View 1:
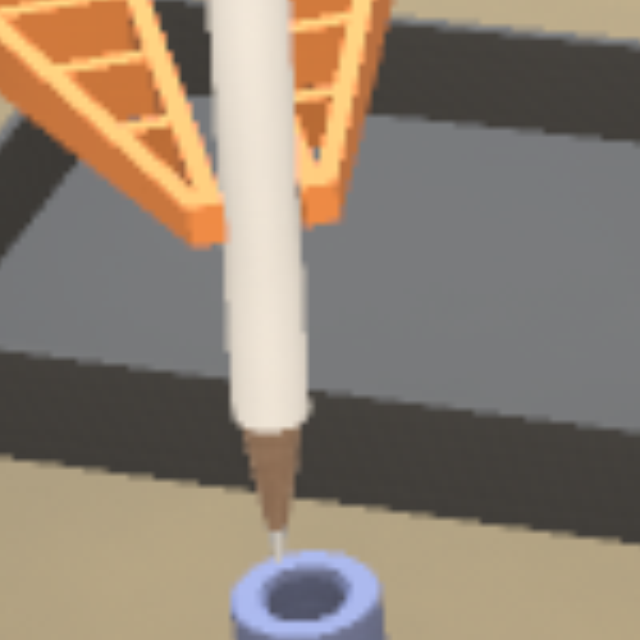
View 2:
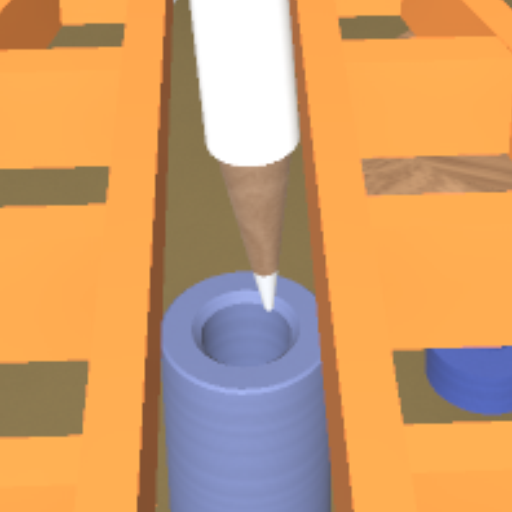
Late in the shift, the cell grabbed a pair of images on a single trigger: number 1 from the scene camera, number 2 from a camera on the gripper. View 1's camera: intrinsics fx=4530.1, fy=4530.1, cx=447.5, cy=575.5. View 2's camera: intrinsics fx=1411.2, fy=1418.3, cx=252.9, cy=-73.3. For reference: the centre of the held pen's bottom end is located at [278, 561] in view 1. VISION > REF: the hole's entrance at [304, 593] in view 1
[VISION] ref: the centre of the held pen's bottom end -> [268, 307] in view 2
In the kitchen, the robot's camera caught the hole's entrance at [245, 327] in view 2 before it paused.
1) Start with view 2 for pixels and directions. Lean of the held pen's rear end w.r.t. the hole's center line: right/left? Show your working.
Bottom at [268, 307]
30 mm back along its center line: [248, 96]
If it were straight, that would be at [265, 94]
The difference has a component of 16.8 px left
At about 9.18 px/mm, that's 16.8 / 9.18 = 1.8 mm
Its rear end leans asin(1.8 / 30) = 3° that way, so its bottom points right
Answer: Left
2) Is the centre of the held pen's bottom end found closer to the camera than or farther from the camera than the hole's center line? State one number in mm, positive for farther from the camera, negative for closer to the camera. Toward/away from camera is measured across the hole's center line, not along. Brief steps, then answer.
View 2: bottom at [268, 307], hole at [245, 327]
View 1: bottom at [278, 561], hole at [304, 593]
Let g be the gap along the axis, d the offset away from view 2's camera, and s the offset to the right in view 2
s ≈ 2.8 mm
In view 2 it looks 2.2 mm out along the axis: 0.74 g + 0.68 d - 0.01 s = 2.2
In view 1 it looks 4.9 mm out along the axis: 0.81 g - 0.58 d - 0.06 s = 4.9
Solving: g = 4.8 mm, d = -2.0 mm
Answer: -2.0
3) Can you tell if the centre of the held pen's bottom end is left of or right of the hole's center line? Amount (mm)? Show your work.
Bottom at [268, 307], hole at [245, 327]
Gap along the axis ≈ 4.8 mm
Pushed straight in, it lands at [269, 338]
Its miss has a component of 23.3 px right
Scale that way ≈ 8.28 px/mm
Offset = 23.3 / 8.28 = 2.8 mm
Answer: 2.8 mm right
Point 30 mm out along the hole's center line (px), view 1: [282, 414]
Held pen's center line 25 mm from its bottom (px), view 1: [270, 408]
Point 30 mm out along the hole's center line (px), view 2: [240, 121]
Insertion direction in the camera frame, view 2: [0.02, 0.89, 0.45]
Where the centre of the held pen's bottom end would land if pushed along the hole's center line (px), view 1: [282, 589]
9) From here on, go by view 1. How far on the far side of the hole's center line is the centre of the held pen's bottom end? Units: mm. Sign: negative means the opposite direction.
1.7
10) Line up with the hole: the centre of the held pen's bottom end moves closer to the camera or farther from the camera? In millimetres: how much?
1.7 mm closer
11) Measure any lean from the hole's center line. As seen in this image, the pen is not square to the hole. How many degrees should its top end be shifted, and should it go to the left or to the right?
3 degrees, to the left
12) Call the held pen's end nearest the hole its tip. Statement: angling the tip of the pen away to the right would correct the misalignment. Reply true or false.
true
